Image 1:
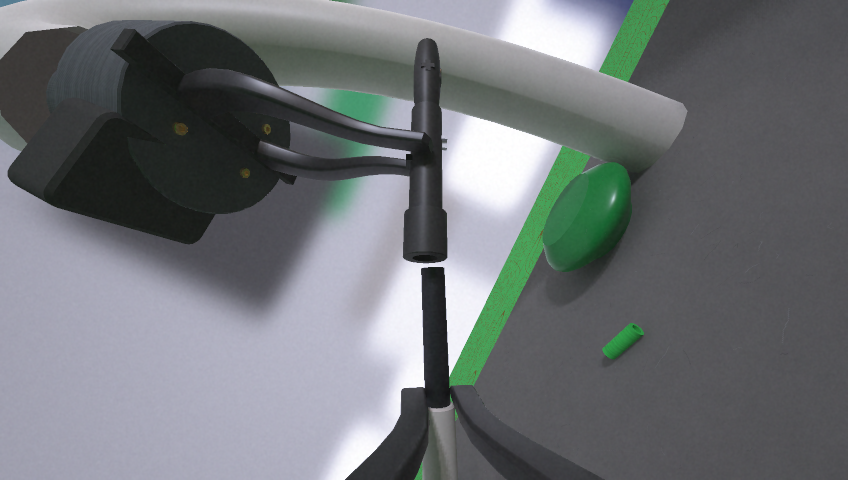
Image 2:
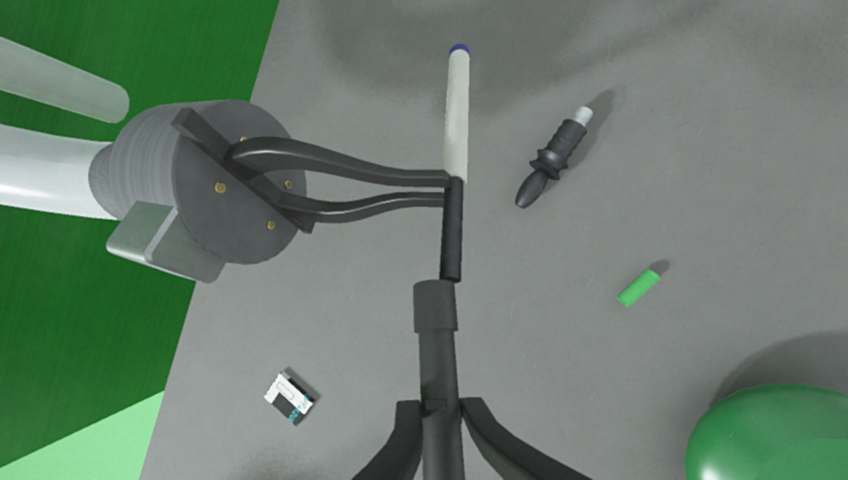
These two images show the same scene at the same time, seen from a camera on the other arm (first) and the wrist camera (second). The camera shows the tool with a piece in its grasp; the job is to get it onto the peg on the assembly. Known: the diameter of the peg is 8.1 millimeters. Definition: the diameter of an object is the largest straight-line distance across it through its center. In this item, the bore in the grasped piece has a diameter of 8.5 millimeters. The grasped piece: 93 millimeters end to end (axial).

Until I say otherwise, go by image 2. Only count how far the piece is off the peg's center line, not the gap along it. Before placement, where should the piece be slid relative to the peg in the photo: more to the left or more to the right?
It should be slid more to the right.

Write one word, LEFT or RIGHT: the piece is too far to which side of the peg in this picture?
LEFT

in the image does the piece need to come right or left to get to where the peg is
right

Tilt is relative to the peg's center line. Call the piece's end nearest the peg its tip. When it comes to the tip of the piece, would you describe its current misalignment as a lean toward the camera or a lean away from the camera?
Toward

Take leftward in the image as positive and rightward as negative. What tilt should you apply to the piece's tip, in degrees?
-6.6°

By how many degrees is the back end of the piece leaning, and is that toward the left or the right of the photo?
6.6°, toward the right.

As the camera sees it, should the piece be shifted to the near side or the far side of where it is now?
the far side

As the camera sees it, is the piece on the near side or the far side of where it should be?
the near side
